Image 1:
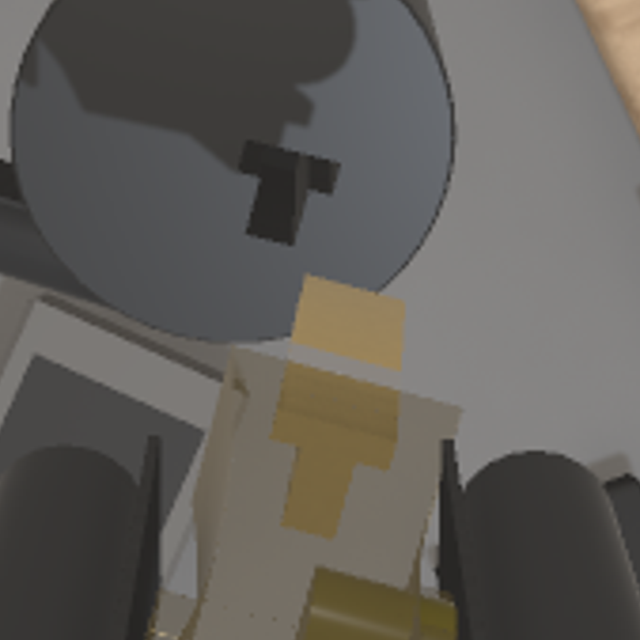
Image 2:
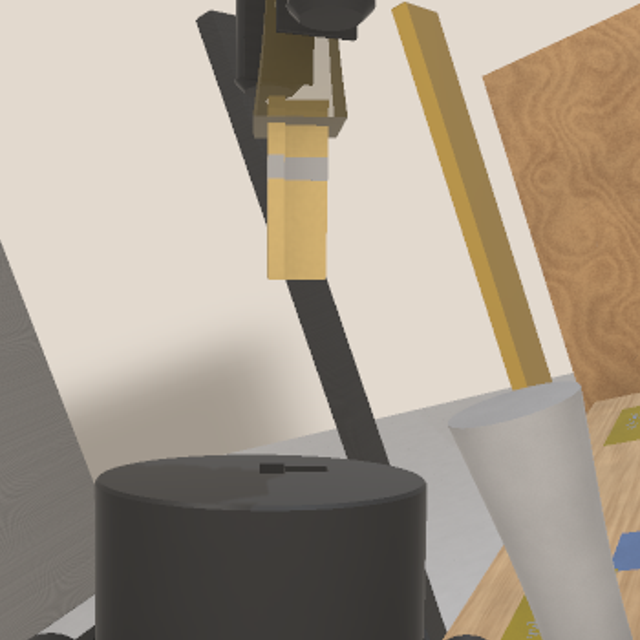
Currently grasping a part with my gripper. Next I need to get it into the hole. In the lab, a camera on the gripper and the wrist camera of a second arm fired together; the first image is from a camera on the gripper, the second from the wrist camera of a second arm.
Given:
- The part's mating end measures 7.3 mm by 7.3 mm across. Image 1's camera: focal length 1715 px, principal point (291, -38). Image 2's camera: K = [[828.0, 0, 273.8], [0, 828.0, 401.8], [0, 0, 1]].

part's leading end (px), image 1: (343, 331)
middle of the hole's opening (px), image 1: (281, 196)
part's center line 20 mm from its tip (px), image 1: (323, 468)
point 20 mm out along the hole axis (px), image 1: (277, 294)
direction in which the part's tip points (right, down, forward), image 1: [0.09, -0.20, 0.98]
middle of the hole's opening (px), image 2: (293, 468)
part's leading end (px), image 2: (296, 279)
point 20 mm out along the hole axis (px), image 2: (295, 303)
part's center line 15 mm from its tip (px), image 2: (297, 156)
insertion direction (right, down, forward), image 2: [-0.01, 1.00, 0.07]
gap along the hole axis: 23.3 mm
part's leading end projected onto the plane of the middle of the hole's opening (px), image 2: (293, 463)
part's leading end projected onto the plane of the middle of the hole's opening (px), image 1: (337, 211)

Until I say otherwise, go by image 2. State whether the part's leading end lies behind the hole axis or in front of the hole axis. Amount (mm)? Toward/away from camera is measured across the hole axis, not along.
5.0 mm behind

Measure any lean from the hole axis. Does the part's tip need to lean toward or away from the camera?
It needs to lean toward the camera.

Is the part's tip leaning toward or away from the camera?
It's leaning away from the camera.
